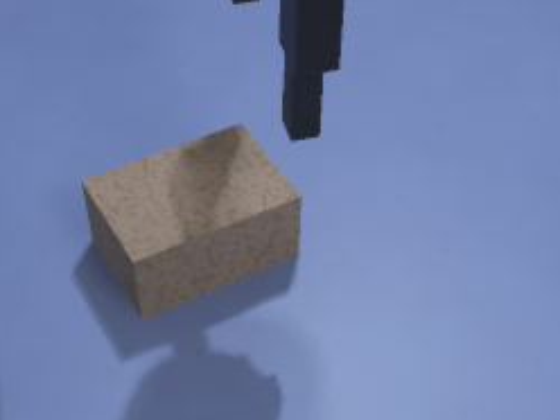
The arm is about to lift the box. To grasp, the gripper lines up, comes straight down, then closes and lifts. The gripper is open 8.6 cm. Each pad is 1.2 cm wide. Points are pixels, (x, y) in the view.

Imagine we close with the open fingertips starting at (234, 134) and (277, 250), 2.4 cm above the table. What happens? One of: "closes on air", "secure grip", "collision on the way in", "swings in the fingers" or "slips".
secure grip
